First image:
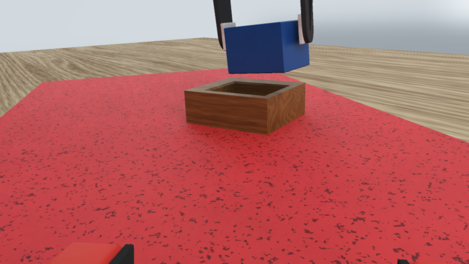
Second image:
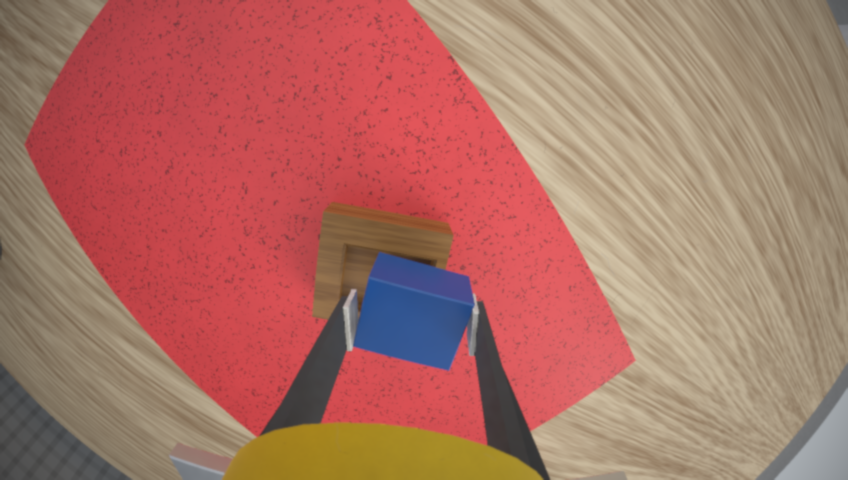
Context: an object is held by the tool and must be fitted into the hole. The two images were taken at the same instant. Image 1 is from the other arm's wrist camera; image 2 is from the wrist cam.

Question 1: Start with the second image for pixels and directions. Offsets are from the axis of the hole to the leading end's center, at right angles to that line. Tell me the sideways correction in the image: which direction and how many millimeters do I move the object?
Left, 16.5 mm

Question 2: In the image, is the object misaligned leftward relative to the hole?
No

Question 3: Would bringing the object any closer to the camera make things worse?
Yes

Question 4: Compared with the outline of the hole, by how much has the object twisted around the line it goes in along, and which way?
Clockwise, 4°.

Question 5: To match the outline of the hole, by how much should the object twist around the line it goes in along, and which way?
Anticlockwise, 4°.

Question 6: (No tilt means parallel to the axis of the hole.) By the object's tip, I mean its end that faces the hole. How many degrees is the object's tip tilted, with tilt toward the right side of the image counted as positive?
5°

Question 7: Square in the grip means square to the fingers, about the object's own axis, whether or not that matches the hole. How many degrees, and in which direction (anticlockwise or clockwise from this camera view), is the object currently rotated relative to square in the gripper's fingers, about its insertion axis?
14°, clockwise
